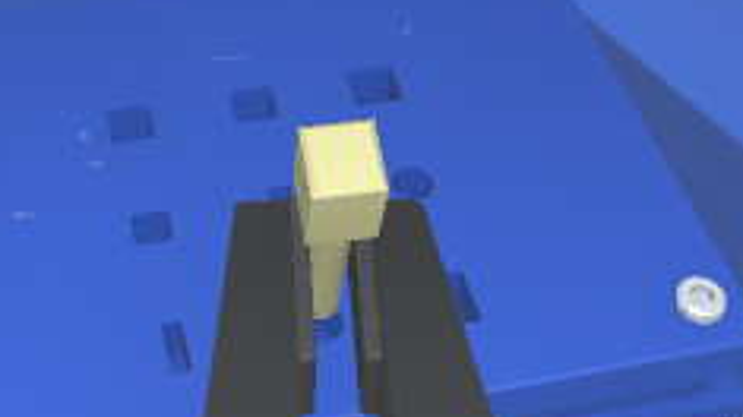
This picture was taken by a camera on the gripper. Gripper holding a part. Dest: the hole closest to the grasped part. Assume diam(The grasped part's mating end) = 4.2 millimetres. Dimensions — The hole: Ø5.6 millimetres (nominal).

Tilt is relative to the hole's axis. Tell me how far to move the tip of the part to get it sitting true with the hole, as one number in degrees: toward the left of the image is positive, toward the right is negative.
-3°
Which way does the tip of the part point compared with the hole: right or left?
Left
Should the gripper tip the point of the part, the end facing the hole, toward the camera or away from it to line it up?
Toward the camera
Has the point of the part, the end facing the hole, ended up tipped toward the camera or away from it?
Away from it
